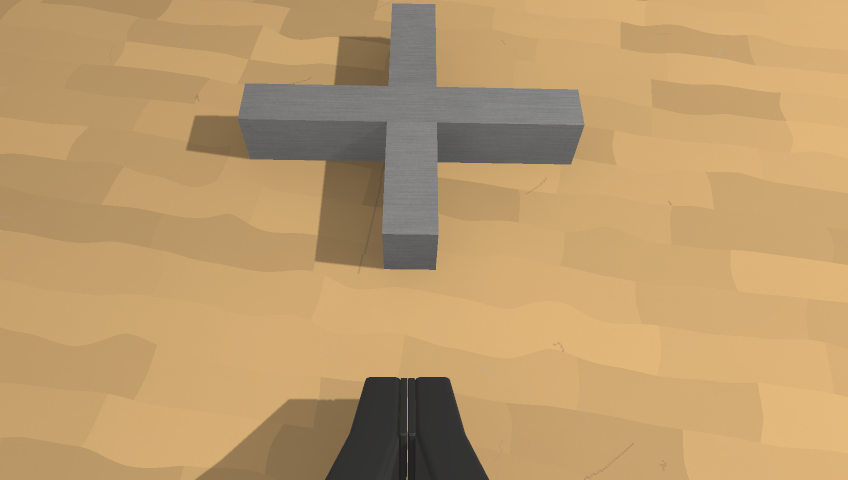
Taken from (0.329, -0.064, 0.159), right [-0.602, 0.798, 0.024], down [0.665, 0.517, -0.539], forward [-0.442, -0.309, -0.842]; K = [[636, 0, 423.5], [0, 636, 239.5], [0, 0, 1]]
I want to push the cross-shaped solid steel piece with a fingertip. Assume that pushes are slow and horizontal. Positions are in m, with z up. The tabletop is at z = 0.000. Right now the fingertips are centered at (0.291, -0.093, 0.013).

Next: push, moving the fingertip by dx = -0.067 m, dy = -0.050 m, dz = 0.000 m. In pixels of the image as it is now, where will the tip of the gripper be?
(413, 135)

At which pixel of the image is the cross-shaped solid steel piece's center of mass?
(412, 124)

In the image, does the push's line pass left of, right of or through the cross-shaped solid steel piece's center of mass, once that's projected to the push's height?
Through it

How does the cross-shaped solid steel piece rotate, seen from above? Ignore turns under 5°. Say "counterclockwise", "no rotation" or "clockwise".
no rotation

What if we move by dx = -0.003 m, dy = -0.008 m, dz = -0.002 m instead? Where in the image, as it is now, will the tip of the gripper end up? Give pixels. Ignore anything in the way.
(388, 379)

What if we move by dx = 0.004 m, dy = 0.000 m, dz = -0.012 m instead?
(397, 434)
